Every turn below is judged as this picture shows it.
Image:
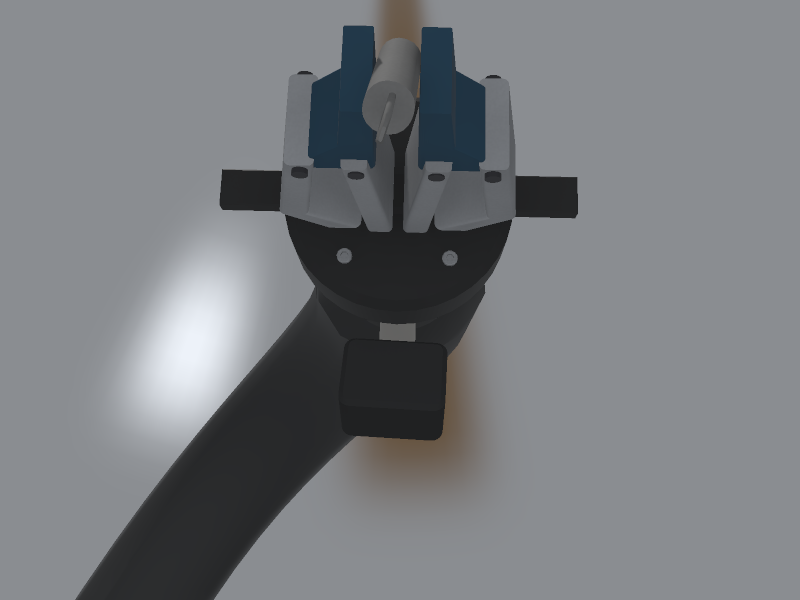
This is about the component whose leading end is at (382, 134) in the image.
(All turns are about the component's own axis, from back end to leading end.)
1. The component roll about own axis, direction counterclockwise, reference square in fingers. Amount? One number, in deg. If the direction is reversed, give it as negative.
-17
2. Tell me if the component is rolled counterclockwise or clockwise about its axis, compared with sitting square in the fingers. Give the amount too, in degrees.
17 deg clockwise
